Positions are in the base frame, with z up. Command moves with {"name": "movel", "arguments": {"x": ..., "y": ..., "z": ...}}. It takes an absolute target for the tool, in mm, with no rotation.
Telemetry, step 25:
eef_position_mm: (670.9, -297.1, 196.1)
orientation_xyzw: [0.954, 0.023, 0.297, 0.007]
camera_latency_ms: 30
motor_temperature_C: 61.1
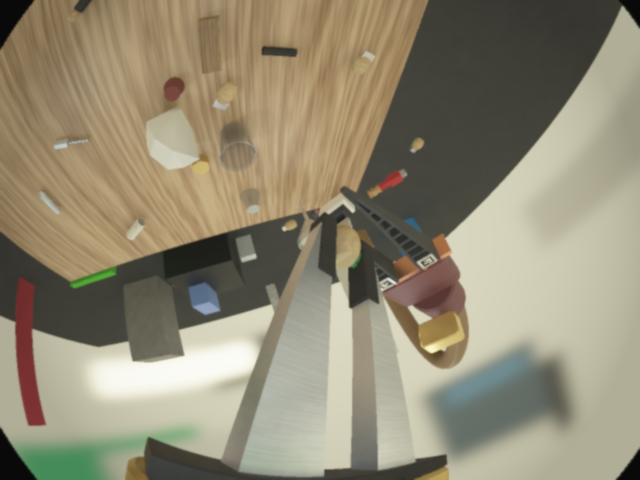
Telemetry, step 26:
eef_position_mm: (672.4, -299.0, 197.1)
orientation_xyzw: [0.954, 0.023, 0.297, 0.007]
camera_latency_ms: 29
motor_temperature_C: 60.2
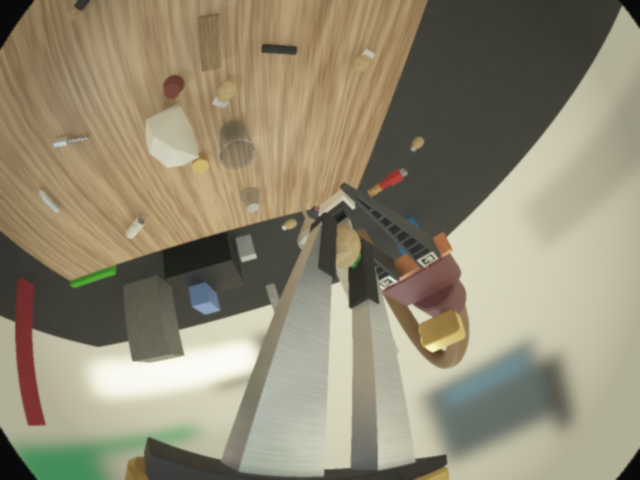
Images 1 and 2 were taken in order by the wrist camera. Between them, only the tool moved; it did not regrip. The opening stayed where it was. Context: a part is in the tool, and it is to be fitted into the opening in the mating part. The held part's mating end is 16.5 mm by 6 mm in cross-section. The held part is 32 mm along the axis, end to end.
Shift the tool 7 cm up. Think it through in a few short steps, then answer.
Now at (672.4, -299.0, 197.1)
Move by (0.0, 0.0, 70.0)
x: 672.4 + 0.0 = 672.4
y: -299.0 + 0.0 = -299.0
z: 197.1 + 70.0 = 267.1
=> {"name": "movel", "arguments": {"x": 672.4, "y": -299.0, "z": 267.1}}
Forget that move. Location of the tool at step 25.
(670.9, -297.1, 196.1)
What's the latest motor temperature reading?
60.2 C
